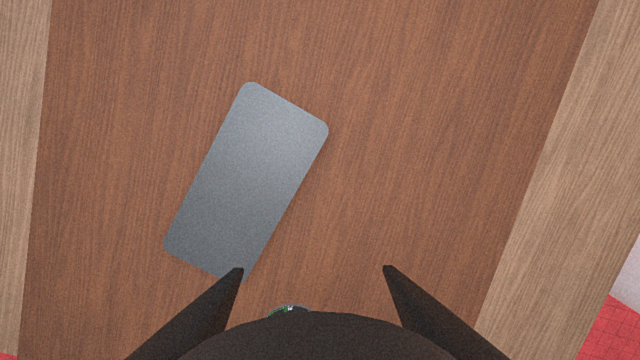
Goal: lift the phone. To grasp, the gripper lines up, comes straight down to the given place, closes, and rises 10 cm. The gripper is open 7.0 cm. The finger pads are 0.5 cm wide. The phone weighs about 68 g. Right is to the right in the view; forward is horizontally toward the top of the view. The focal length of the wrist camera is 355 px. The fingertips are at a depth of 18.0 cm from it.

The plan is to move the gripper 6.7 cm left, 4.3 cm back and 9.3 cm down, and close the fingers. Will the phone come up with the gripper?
No.

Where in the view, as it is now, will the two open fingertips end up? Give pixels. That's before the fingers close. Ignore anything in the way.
(182, 269) and (272, 267)

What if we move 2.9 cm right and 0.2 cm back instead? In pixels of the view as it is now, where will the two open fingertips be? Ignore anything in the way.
(301, 274) and (438, 271)

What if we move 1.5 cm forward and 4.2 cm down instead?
(255, 217) and (369, 215)

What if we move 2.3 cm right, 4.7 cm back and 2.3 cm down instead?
(293, 325) and (410, 323)

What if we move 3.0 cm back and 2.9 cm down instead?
(255, 296) and (371, 293)

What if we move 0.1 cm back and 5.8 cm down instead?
(260, 231) and (365, 230)

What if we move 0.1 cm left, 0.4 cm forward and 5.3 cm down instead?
(257, 228) and (365, 226)

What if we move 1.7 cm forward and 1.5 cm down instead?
(247, 229) and (378, 227)
